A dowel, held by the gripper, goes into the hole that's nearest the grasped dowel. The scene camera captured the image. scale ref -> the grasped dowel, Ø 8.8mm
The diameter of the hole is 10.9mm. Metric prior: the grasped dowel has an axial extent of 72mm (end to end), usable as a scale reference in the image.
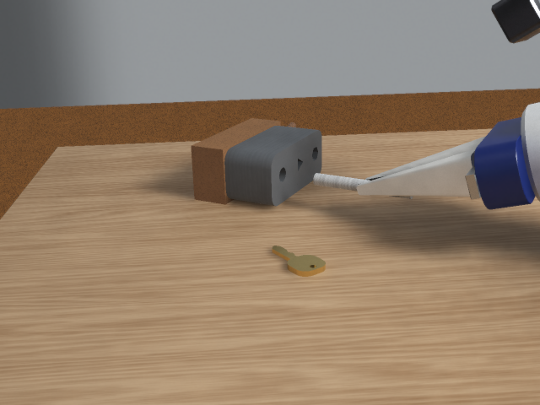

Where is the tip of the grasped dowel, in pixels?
[315, 179]

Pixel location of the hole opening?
[282, 174]

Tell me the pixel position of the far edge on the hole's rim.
[285, 175]

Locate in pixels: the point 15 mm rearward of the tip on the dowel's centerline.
[334, 181]

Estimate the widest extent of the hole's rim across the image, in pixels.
15

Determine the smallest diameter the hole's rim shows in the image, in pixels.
6

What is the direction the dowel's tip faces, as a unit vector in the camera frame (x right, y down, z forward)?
[-0.89, -0.14, 0.44]

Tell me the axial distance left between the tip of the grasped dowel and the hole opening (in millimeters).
26.5

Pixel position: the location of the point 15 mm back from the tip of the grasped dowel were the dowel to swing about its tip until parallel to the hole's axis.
[335, 181]

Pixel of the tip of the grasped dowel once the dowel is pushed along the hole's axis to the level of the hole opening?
[283, 174]

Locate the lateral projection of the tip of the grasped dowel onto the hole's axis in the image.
[315, 179]
